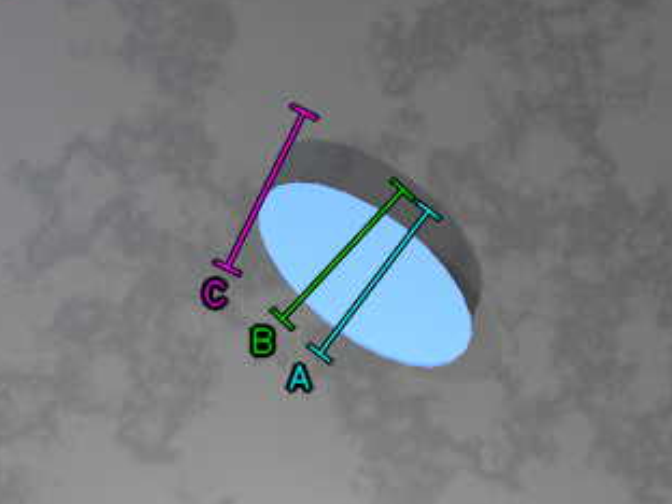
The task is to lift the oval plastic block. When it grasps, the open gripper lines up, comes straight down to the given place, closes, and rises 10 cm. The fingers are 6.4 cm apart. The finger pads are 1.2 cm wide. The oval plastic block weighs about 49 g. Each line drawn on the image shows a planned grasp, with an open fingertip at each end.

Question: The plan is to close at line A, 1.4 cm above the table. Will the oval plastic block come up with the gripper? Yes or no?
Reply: Yes
